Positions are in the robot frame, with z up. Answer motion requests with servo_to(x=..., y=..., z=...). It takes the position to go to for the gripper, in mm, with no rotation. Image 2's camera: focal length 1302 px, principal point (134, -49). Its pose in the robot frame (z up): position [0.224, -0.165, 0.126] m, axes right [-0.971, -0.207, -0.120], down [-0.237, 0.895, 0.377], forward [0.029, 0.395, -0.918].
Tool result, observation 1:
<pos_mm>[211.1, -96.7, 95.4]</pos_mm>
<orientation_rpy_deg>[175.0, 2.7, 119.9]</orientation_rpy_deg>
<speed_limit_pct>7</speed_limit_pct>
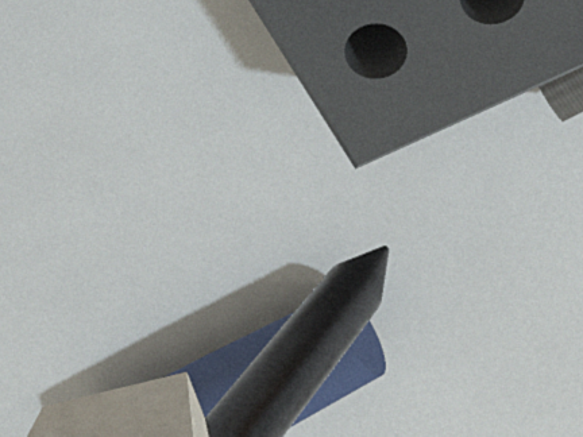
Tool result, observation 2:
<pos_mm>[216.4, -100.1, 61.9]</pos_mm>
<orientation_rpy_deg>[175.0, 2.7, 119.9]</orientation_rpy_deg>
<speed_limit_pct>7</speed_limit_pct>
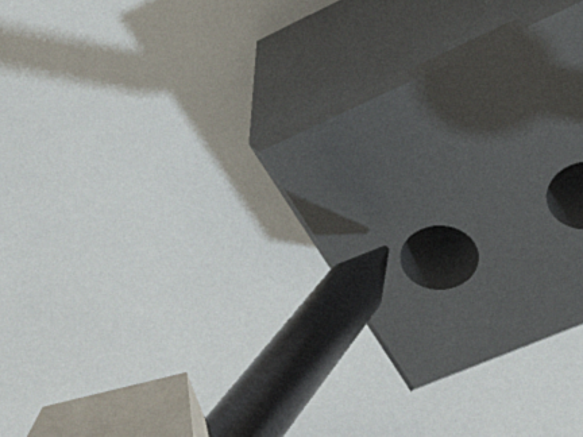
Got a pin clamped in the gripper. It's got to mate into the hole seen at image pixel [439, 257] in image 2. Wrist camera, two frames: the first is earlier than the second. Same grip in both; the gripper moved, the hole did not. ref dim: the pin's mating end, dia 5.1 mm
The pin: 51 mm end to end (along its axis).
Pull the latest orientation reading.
[175.0, 2.7, 119.9]
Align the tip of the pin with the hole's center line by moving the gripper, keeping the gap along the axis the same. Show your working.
Now at [216.4, -100.1, 61.9]
Move by [-5.6, 1.1, 0.0]
x: 216.4 - 5.6 = 210.8
y: -100.1 + 1.1 = -99.0
z: 61.9 + 0.0 = 61.9
Answer: servo_to(x=210.8, y=-99.0, z=61.9)
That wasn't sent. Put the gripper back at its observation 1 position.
servo_to(x=211.1, y=-96.7, z=95.4)
